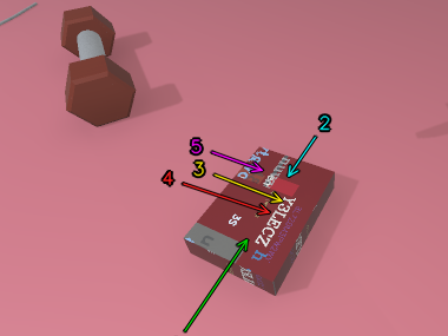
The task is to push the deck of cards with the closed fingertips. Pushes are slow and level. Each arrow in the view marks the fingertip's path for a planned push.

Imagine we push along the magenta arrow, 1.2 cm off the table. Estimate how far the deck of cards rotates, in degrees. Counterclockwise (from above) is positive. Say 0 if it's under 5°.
-14
